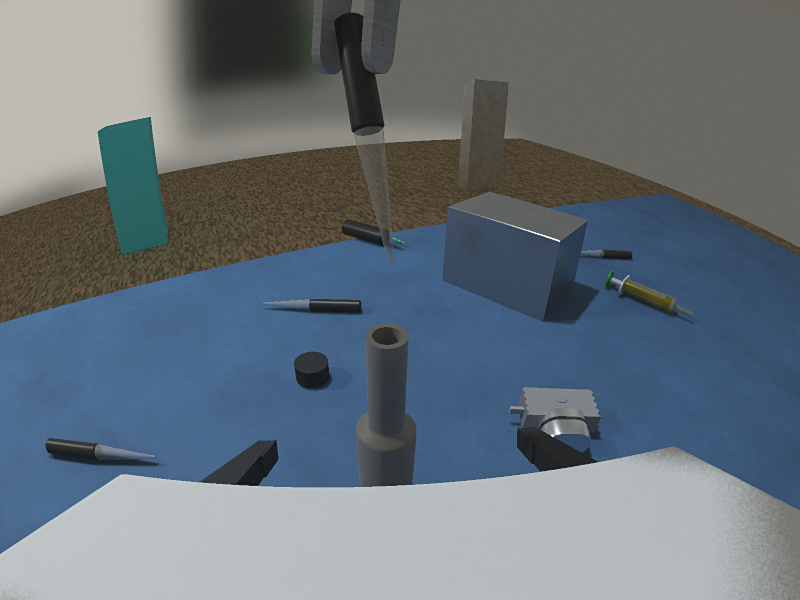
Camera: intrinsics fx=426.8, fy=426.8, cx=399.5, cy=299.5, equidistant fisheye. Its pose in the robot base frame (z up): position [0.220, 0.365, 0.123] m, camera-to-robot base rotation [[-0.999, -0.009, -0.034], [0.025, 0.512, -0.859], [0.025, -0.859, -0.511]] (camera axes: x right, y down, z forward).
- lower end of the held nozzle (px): [391, 262]
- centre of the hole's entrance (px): [387, 335]
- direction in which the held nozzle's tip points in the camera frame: [0.17, 0.98, 0.09]
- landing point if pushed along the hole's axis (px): [390, 338]

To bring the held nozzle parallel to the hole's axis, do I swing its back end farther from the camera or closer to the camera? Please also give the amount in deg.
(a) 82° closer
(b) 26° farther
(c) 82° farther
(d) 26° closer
d

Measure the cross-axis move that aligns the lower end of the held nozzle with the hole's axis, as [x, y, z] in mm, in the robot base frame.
[1.0, -1.6, 0.0]

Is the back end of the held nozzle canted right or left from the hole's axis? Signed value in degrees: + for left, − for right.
11

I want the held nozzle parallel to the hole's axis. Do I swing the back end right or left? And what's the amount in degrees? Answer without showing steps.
right, 11°

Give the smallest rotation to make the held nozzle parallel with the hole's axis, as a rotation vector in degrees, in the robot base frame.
[-25, -11, 0]

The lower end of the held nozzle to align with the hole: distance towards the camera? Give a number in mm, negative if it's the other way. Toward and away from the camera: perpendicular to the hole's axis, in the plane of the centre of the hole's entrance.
-1.6

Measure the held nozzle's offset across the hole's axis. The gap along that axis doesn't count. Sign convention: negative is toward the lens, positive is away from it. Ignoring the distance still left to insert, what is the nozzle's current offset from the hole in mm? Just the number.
-1.6

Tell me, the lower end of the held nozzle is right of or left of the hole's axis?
right

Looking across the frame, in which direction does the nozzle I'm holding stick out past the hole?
To the right.

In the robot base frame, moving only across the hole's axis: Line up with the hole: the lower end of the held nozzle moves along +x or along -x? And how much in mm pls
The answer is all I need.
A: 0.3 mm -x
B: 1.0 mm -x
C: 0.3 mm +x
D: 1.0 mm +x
D
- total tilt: 28°
